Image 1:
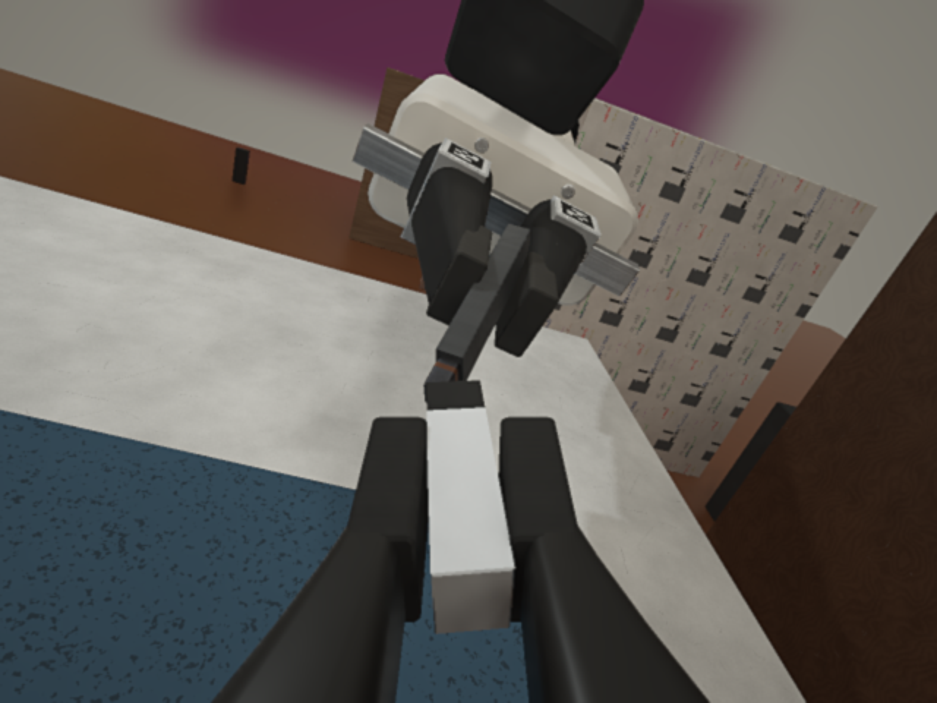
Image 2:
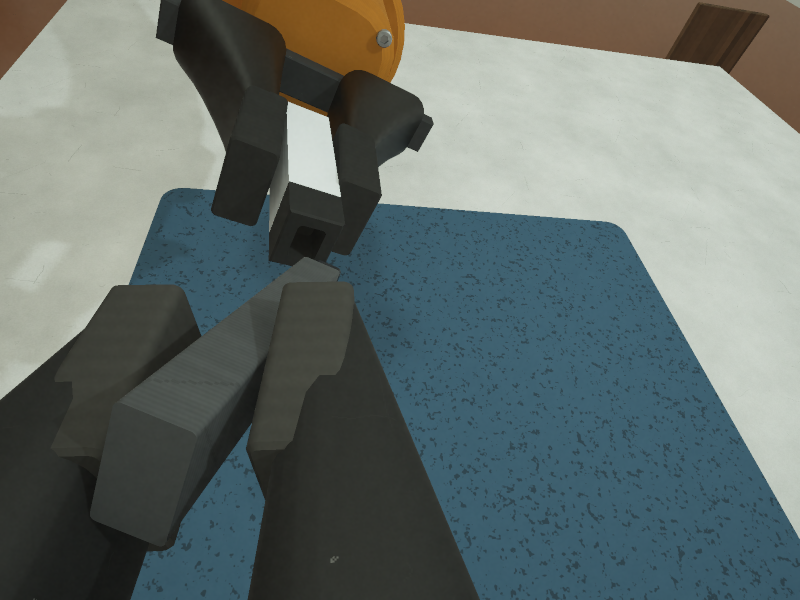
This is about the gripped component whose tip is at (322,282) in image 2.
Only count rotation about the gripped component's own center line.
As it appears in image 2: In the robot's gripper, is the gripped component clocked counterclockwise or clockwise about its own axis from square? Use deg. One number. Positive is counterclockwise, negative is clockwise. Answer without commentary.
-23
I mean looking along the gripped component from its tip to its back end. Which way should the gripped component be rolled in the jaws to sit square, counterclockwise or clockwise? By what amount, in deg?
clockwise, 23°
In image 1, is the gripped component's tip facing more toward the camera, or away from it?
toward
